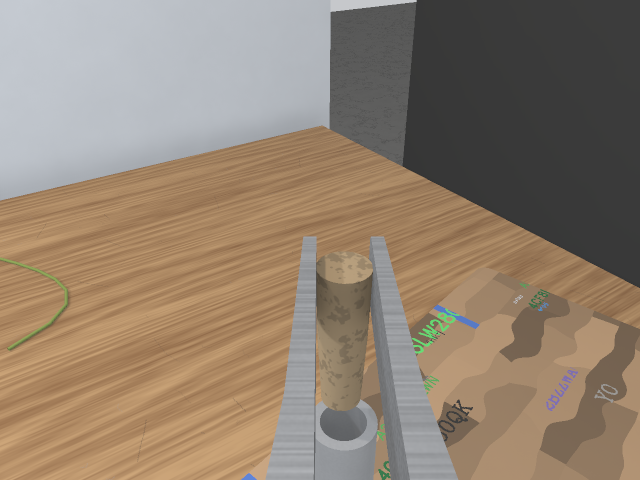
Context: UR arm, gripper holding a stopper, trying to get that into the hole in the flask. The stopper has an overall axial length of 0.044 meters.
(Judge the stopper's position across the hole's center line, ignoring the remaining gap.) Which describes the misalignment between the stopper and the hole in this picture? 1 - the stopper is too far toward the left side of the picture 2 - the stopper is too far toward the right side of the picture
1
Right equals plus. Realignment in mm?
0.9 mm
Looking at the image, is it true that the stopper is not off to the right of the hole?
Yes
